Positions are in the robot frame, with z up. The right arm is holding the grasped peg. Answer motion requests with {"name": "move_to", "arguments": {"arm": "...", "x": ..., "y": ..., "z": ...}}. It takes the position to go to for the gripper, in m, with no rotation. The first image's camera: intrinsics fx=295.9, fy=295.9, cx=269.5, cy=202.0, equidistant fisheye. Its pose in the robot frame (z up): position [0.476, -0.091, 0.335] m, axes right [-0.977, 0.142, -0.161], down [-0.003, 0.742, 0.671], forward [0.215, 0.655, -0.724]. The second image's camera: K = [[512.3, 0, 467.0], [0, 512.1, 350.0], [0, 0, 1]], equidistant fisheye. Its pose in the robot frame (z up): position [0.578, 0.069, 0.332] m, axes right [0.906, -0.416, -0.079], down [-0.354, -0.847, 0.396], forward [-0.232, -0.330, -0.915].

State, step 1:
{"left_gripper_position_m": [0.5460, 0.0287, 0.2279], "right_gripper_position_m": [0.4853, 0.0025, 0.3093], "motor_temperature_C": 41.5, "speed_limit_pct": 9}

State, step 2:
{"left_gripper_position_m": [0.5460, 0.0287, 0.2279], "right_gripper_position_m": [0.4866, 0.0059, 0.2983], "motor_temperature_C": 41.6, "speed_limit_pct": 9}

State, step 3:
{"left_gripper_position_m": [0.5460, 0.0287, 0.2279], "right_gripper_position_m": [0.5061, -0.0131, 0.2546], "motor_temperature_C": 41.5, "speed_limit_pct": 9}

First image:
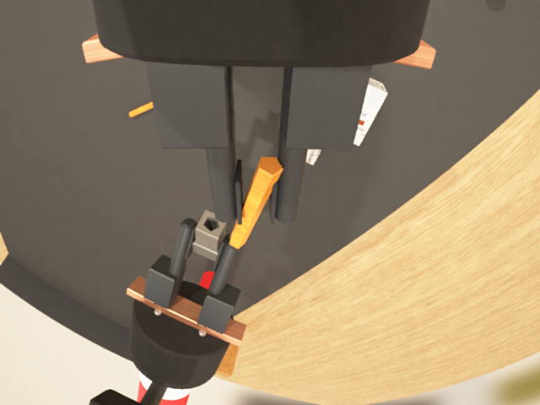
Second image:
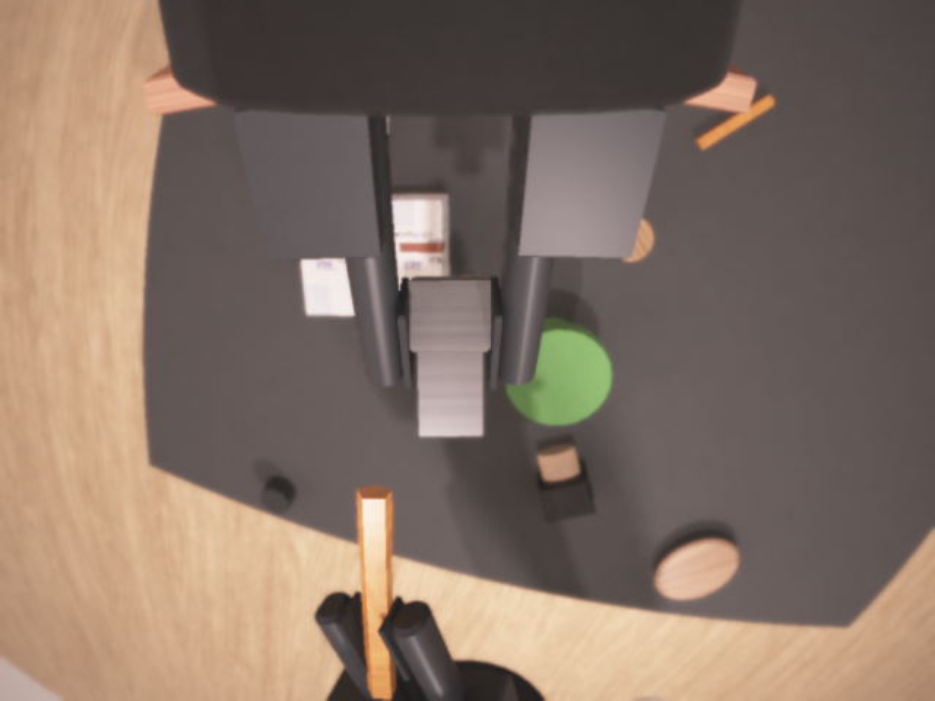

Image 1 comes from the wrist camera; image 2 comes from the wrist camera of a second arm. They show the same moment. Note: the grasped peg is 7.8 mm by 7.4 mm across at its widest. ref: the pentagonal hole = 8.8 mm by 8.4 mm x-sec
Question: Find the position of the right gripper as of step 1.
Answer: [0.4853, 0.0025, 0.3093]
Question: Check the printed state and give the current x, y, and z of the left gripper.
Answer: [0.5460, 0.0287, 0.2279]
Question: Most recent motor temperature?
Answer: 41.5 C
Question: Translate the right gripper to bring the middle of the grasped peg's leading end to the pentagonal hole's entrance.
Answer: {"name": "move_to", "arguments": {"arm": "right", "x": 0.5244, "y": -0.0111, "z": 0.2412}}
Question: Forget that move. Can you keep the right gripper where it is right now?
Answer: {"name": "move_to", "arguments": {"arm": "right", "x": 0.5061, "y": -0.0131, "z": 0.2546}}
